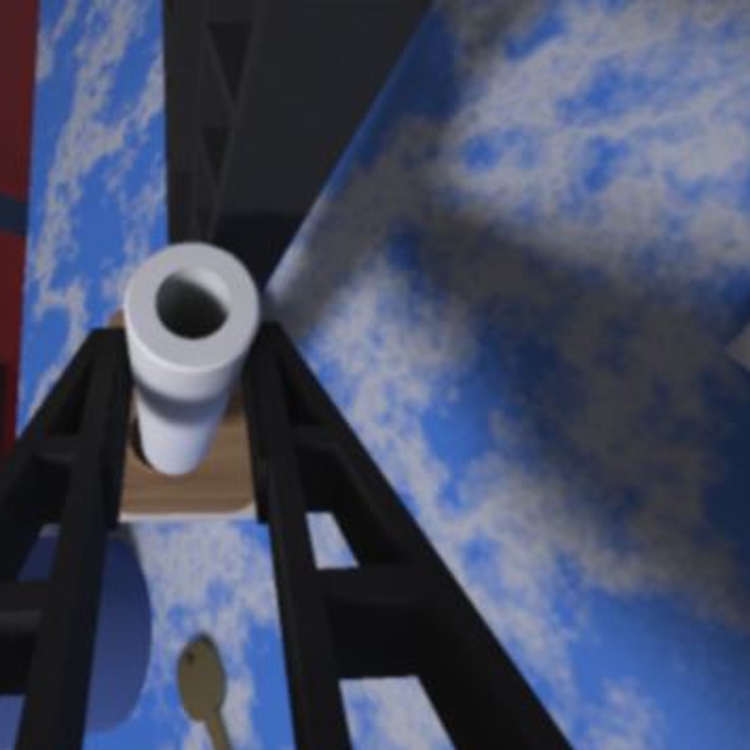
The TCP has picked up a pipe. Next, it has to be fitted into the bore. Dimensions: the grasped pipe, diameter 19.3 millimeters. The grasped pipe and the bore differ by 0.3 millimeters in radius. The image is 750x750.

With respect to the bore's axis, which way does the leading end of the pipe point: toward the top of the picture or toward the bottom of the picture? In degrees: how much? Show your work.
Leading end at (175, 438)
50 mm back along its center line: (180, 401)
If it were straight, that would be at (170, 405)
The difference has a component of 4.0 px toward the top of the picture
At about 4.61 px/mm, that's 4.0 / 4.61 = 0.9 mm
Its tail end leans asin(0.9 / 50) = 1° that way, so its leading end points toward the bottom of the picture
=> down, 1°
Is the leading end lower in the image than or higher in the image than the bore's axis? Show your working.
Leading end at (175, 438), bore at (162, 432)
Gap along the axis ≈ 19.0 mm
Pushed straight in, it lands at (177, 447)
Its miss has a component of 14.7 px toward the bottom of the picture
Scale that way ≈ 3.34 px/mm
Offset = 14.7 / 3.34 = 4.4 mm
=> lower
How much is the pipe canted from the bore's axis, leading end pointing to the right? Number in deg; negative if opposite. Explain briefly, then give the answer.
Leading end at (175, 438)
50 mm back along its center line: (180, 401)
If it were straight, that would be at (170, 405)
The difference has a component of 9.5 px to the right
At about 4.48 px/mm, that's 9.5 / 4.48 = 2.1 mm
Its tail end leans asin(2.1 / 50) = 2° that way, so its leading end points to the left
=> -2
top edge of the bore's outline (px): (163, 400)
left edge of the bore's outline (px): (130, 432)
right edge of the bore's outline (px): (193, 433)
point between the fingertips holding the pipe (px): (186, 352)
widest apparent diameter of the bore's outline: 66 px
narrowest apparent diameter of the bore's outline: 62 px
